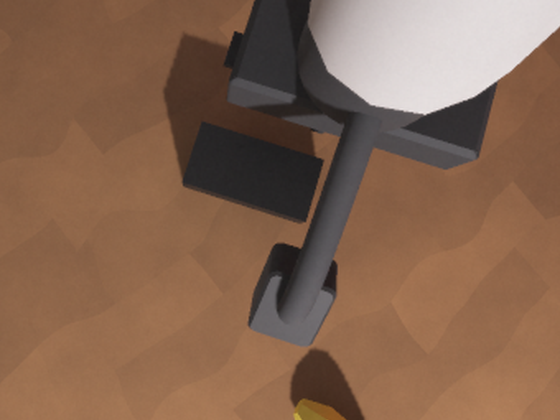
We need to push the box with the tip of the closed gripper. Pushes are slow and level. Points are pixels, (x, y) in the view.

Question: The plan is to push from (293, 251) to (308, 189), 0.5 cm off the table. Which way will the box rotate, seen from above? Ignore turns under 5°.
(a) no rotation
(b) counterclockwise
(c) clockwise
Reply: b

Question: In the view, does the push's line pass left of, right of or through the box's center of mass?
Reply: Right of it

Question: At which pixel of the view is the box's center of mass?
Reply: (251, 173)

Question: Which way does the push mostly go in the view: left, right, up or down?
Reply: up
